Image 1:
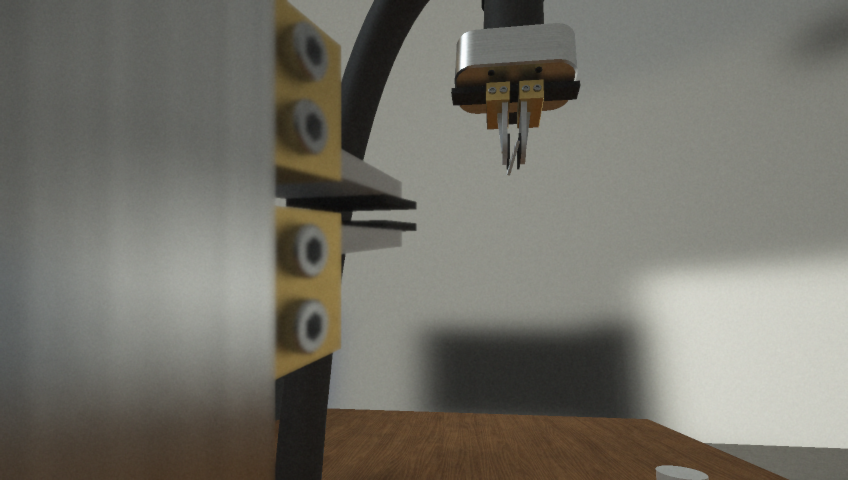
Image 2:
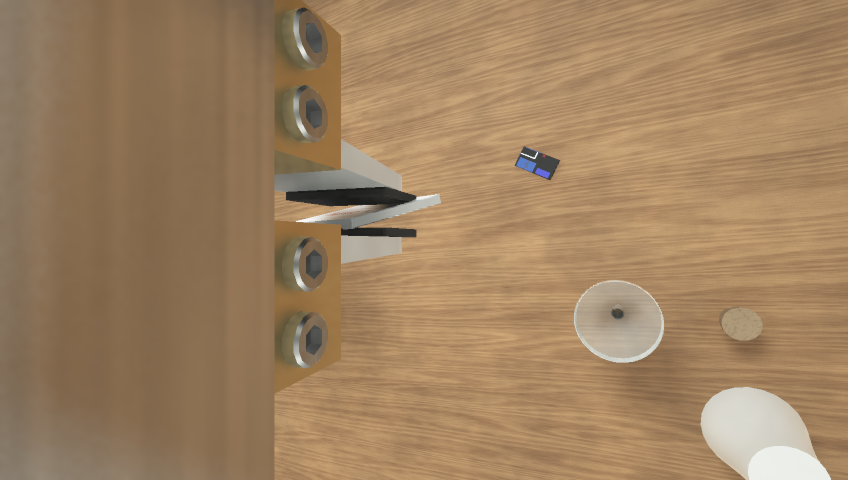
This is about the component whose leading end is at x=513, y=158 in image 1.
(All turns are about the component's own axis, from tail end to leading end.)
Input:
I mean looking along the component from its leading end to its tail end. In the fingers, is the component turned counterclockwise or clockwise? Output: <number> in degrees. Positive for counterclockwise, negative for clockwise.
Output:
-15
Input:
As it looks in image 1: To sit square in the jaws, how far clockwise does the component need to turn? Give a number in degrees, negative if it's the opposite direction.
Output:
-15
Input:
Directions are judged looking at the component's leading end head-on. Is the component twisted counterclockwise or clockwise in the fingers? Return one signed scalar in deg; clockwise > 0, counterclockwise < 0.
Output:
15
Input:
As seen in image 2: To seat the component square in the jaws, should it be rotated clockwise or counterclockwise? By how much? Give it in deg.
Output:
clockwise, 15°
